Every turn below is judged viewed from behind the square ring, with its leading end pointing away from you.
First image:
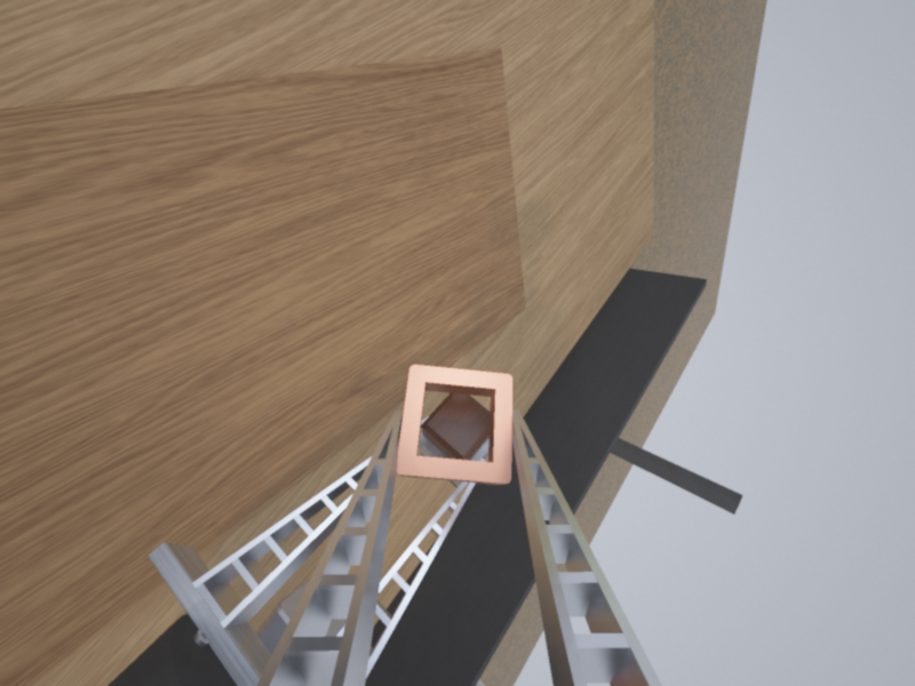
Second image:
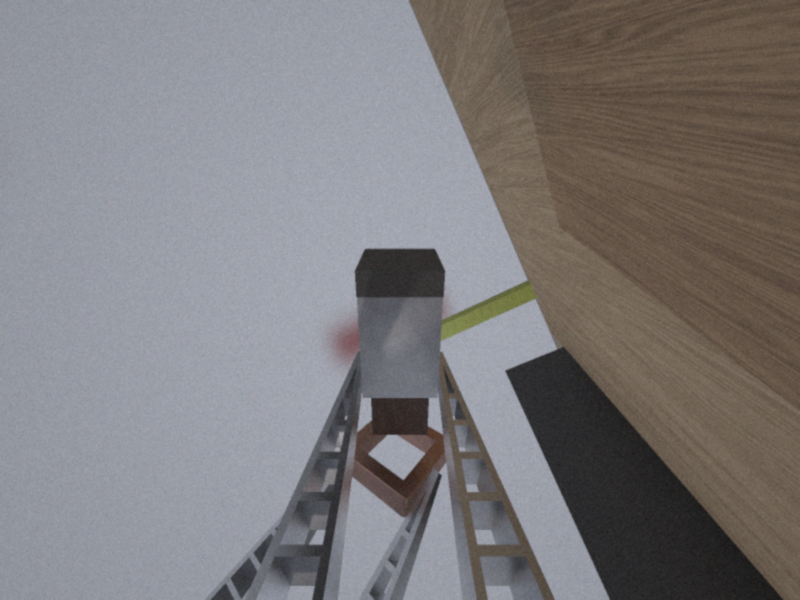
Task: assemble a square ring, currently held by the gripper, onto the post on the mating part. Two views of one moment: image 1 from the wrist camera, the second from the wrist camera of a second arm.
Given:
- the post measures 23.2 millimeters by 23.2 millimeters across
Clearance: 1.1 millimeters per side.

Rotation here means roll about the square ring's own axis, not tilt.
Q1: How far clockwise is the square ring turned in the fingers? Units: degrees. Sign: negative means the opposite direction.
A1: 5
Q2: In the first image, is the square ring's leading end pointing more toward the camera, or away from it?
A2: away
